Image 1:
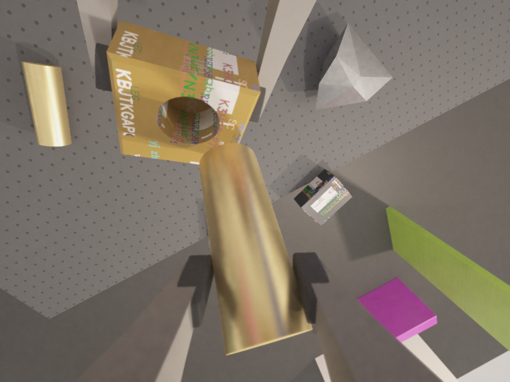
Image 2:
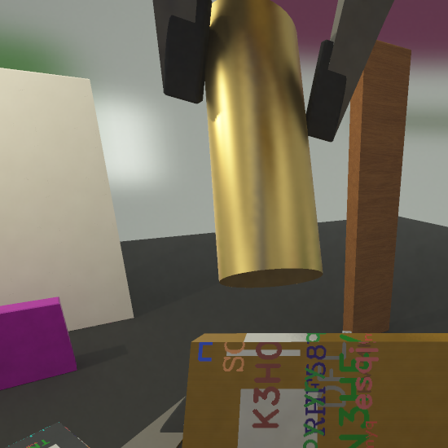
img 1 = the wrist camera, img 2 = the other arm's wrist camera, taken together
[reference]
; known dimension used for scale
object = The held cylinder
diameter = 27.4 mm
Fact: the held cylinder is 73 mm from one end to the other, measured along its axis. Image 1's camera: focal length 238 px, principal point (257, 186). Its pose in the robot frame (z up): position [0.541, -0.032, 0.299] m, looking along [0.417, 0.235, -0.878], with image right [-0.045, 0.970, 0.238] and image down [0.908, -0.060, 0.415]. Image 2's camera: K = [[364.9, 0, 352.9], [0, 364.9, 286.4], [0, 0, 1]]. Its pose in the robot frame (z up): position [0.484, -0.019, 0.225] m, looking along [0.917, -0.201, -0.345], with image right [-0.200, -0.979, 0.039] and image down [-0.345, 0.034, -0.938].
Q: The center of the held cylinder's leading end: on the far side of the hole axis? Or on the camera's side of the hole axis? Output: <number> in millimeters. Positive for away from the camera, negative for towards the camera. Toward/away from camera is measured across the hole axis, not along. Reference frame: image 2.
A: 8.3

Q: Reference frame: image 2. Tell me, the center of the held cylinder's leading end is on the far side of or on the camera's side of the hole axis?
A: far side

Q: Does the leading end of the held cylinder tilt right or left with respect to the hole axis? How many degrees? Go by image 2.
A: right, 7°

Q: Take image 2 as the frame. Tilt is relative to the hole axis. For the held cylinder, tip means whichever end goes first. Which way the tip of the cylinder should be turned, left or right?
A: It should be turned to the left.

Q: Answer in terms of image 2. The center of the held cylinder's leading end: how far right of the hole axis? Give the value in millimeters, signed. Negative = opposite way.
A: -18.6

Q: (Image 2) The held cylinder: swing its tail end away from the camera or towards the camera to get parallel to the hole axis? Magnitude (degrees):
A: away, 3°

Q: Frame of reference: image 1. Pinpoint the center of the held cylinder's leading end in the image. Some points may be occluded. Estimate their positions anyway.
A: (228, 164)

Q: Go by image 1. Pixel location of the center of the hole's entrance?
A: (189, 122)

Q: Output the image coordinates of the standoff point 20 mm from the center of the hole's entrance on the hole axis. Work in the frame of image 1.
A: (187, 155)

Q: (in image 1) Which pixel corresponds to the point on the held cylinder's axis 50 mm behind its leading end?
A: (252, 267)

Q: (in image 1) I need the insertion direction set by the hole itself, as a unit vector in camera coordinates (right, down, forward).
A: [-0.11, -0.83, 0.55]

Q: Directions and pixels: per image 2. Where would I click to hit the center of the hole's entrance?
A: (343, 339)

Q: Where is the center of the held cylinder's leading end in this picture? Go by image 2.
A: (272, 279)

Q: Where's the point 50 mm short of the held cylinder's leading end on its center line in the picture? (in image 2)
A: (257, 109)

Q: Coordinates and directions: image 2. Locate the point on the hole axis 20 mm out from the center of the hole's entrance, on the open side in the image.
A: (344, 261)

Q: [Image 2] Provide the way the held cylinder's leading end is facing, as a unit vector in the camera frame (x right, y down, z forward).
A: [0.12, 0.98, -0.13]

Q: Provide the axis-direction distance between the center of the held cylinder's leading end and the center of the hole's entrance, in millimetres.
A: 16.7 mm

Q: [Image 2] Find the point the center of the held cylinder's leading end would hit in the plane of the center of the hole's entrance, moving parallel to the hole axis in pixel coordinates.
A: (270, 341)

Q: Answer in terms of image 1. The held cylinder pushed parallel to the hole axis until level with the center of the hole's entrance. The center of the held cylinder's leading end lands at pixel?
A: (226, 138)
